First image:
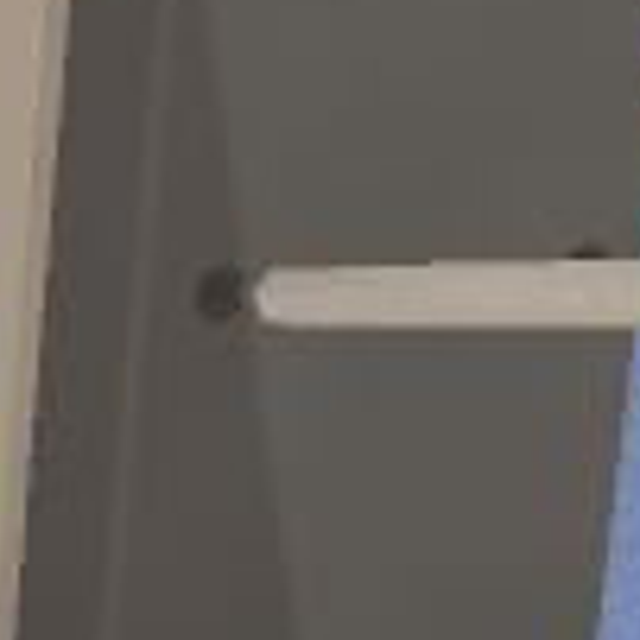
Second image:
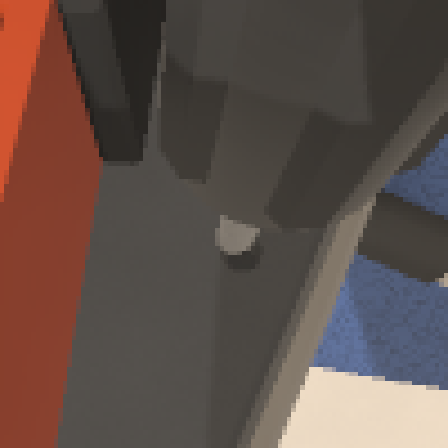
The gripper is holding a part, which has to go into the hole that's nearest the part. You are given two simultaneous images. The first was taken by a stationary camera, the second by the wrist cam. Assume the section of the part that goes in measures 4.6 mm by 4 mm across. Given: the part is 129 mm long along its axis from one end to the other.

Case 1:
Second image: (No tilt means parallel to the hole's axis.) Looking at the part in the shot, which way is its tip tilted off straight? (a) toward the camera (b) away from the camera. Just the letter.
b

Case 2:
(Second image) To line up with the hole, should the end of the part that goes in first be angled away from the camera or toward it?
toward

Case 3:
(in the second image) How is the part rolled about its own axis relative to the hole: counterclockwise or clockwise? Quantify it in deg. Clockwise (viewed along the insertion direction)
Can't tell exactly from this view: probably between 4° clockwise and 25° counterclockwise. A closer look or another angle would help.
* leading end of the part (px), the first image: (276, 297)
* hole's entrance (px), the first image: (221, 293)
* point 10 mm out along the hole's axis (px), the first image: (306, 315)
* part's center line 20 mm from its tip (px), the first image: (419, 295)
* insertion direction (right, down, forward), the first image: [-0.58, -0.26, 0.77]
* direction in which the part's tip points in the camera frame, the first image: [-0.42, -0.09, 0.90]
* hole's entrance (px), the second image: (241, 253)
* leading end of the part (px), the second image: (233, 238)
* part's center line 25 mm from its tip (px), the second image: (248, 201)
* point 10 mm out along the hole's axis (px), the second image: (238, 222)
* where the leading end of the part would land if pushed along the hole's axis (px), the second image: (235, 255)
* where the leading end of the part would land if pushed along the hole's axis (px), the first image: (227, 284)

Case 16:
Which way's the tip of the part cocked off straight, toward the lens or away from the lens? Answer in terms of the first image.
Away

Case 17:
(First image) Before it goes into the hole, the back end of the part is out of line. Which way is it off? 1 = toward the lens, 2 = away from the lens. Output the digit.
1
